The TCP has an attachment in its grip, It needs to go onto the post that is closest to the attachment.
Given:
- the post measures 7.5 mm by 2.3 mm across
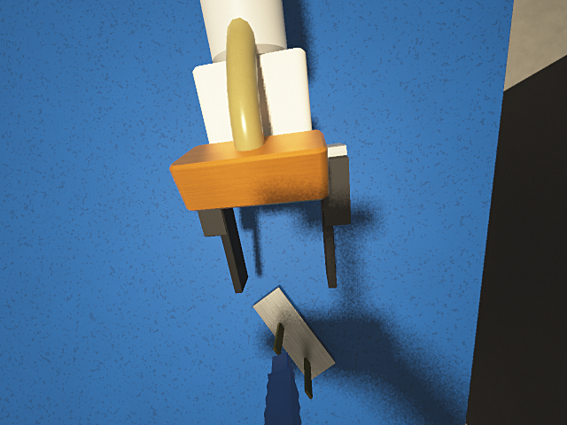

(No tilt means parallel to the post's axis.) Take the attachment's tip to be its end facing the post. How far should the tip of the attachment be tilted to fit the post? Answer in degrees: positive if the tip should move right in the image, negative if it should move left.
+4°
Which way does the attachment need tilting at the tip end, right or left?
Right
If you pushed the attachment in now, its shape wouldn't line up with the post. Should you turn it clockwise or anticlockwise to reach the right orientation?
Turn it anticlockwise.
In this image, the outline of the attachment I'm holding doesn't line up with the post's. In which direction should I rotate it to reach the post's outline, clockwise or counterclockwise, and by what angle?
Counterclockwise, 19°.
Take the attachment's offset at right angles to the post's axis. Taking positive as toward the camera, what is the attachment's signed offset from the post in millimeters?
-2.2 mm
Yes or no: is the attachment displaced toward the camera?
No
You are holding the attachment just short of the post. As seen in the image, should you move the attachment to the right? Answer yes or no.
No
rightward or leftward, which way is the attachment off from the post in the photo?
rightward
